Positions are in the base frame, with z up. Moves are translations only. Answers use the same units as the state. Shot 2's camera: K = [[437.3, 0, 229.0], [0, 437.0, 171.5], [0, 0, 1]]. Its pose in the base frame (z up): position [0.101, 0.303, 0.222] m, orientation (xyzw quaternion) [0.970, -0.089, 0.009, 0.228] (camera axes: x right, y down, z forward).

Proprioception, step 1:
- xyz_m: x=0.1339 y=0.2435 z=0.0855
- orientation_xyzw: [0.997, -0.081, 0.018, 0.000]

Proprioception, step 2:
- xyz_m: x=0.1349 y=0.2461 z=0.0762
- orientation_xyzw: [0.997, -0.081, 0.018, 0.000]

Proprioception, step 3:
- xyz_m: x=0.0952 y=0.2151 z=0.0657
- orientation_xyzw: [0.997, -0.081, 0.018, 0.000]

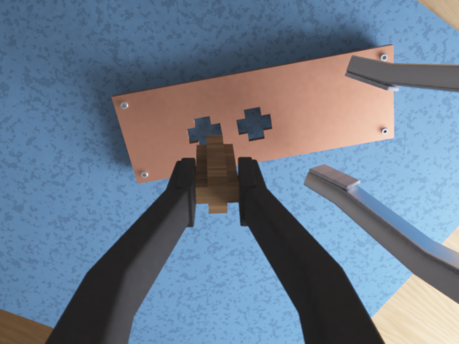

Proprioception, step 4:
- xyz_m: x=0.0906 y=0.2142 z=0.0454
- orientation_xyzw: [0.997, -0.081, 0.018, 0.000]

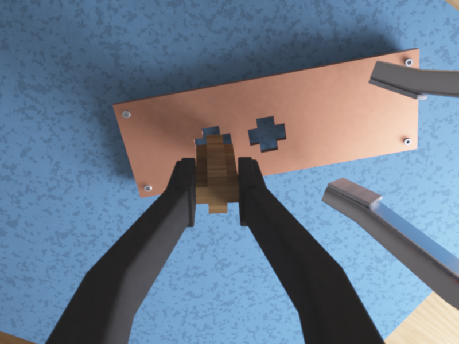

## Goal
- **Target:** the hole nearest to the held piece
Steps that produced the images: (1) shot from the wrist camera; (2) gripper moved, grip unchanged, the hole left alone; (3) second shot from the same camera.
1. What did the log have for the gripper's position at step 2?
x=0.1349 y=0.2461 z=0.0762
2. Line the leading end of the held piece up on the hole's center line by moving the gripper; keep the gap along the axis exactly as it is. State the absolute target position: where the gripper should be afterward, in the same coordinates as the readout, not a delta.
x=0.0903 y=0.2153 z=0.0454
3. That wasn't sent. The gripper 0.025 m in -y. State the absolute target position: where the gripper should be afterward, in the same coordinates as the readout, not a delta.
x=0.0906 y=0.1892 z=0.0454
